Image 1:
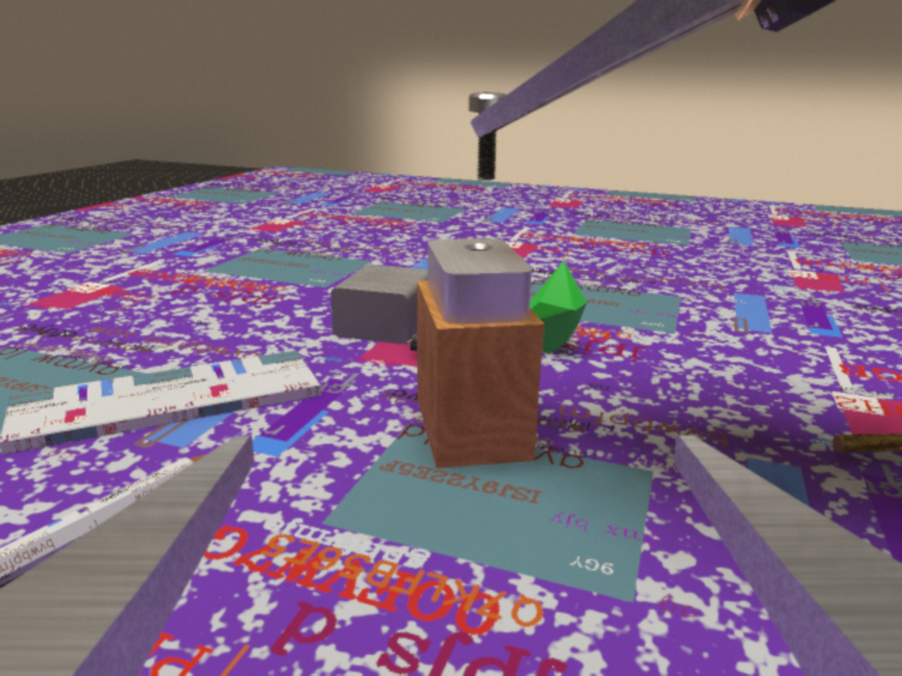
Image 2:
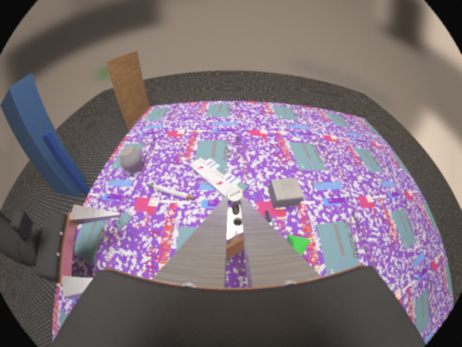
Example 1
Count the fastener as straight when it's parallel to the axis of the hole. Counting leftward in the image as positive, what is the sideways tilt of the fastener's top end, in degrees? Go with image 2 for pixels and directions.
3°
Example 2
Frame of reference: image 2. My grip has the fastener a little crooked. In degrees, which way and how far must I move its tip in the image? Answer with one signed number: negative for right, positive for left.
3°
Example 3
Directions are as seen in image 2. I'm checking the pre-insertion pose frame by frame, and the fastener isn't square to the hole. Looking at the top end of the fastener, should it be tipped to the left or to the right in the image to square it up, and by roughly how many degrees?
To the right, about 3°
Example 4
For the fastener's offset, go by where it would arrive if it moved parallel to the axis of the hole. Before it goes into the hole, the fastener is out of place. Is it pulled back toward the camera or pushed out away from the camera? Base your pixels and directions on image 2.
Pulled back
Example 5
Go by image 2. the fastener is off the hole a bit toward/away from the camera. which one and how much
toward, 3.5 mm
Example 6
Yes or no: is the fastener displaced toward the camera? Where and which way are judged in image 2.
Yes
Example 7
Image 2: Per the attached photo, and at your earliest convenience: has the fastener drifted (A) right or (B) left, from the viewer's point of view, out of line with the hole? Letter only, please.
B
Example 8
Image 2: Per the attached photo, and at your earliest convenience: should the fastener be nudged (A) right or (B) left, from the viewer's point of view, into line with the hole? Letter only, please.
A
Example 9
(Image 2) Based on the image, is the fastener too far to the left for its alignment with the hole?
Yes
